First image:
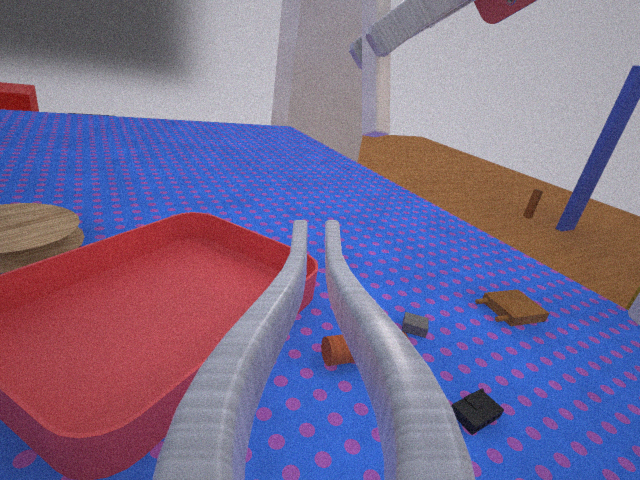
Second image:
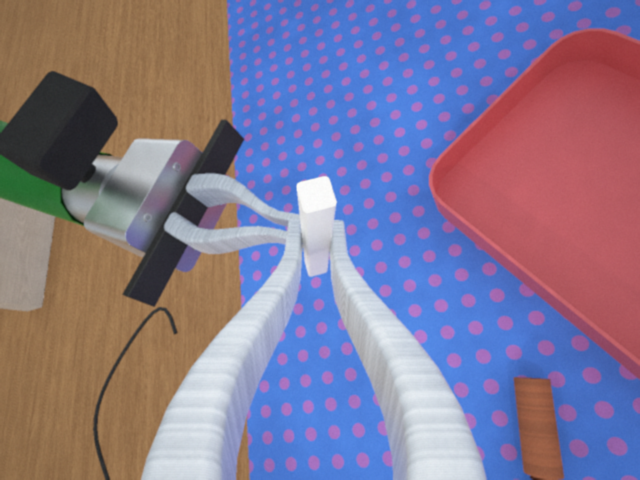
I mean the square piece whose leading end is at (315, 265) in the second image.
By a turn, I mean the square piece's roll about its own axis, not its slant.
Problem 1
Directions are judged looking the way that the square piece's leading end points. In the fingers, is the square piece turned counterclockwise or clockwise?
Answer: Counterclockwise

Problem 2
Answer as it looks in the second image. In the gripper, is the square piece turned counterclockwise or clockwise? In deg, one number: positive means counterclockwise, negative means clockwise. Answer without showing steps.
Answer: 16

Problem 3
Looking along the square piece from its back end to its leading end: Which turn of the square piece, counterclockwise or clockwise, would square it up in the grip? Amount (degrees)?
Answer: 16° clockwise

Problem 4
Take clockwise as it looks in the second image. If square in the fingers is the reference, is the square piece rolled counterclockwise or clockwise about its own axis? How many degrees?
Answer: 16° counterclockwise
